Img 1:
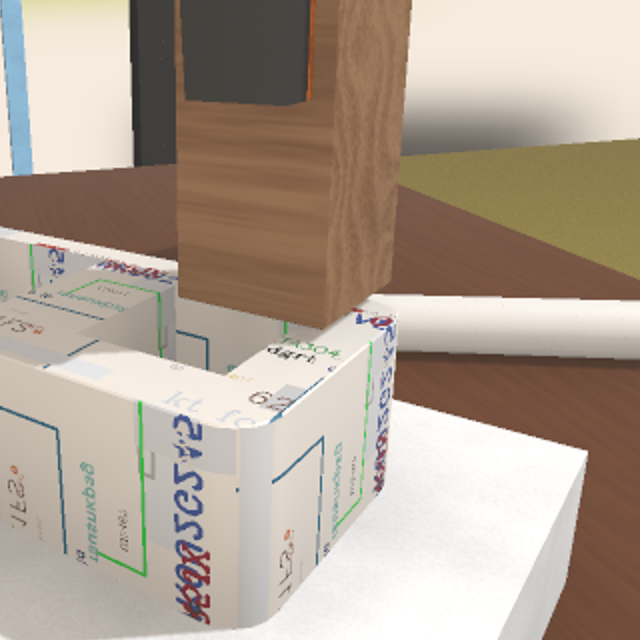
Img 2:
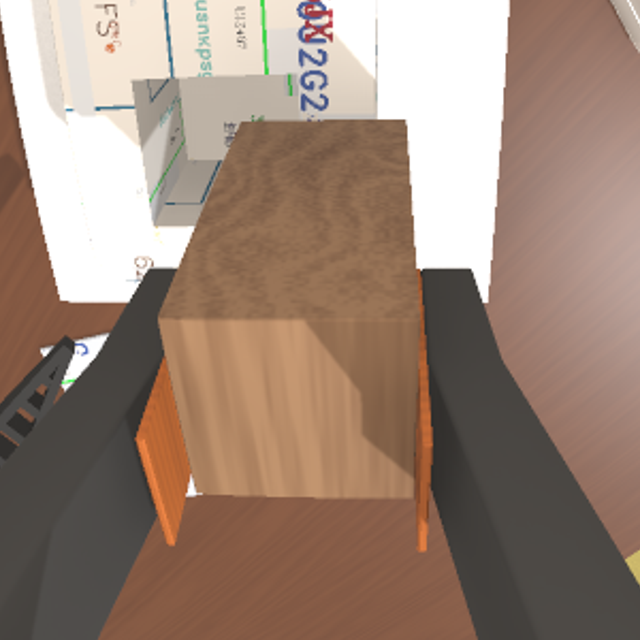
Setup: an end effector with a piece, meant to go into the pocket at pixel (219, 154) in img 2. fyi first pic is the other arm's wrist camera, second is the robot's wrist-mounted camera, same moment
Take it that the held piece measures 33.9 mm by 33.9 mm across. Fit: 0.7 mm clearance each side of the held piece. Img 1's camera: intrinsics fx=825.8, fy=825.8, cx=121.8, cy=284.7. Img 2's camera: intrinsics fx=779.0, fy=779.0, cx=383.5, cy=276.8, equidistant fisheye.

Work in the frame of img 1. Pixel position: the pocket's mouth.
(196, 324)
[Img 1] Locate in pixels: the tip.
(285, 289)
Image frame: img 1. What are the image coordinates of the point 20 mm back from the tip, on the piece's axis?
(288, 200)
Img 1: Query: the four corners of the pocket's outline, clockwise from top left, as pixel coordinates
(76, 333), (175, 285), (313, 315), (224, 375)
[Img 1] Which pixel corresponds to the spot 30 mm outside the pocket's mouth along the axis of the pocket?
(195, 181)
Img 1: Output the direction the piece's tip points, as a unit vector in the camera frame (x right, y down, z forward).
[0.03, 0.94, 0.33]
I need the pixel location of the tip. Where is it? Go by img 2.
(325, 193)
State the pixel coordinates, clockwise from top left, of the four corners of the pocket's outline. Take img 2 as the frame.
(131, 80), (297, 73), (305, 225), (153, 227)
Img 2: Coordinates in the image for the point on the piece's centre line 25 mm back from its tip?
(317, 254)
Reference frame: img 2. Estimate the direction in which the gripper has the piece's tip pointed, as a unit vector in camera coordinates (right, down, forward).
[0.00, -0.54, 0.84]
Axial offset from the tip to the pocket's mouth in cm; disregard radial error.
0.2 cm
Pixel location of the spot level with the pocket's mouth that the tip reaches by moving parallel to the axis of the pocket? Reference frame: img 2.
(326, 188)
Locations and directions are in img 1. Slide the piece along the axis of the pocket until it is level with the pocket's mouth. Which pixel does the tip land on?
(285, 300)
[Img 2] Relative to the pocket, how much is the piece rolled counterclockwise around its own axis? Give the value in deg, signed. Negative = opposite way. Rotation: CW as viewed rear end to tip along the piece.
0
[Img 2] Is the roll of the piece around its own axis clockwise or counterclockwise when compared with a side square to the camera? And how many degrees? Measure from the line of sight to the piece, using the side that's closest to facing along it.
Counterclockwise, 9 deg
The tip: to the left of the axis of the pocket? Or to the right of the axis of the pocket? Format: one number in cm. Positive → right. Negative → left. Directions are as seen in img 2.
2.4
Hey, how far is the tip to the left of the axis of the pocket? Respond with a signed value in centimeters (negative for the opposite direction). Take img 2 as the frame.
-2.4
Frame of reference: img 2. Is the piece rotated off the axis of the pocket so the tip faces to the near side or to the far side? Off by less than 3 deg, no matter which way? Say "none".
none
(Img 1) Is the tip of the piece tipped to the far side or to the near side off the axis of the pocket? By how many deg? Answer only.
0 deg
